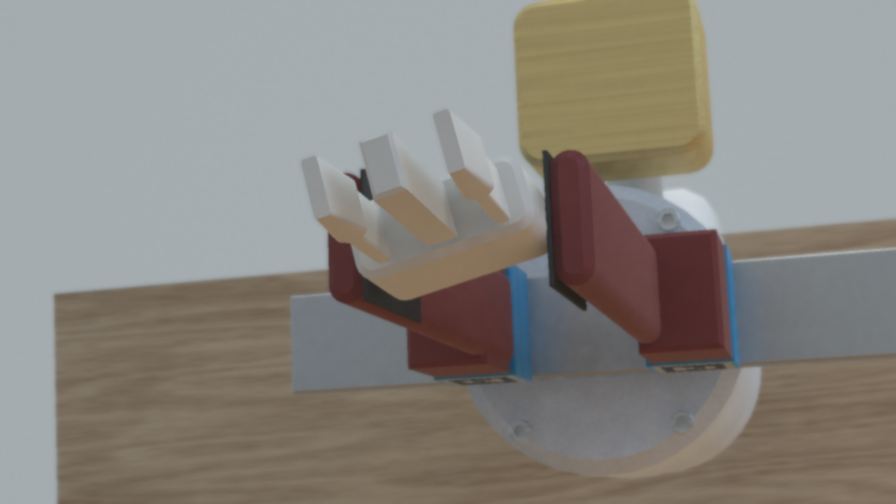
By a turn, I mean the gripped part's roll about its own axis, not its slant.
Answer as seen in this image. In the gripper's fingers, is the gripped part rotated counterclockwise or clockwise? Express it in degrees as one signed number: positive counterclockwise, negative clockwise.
14
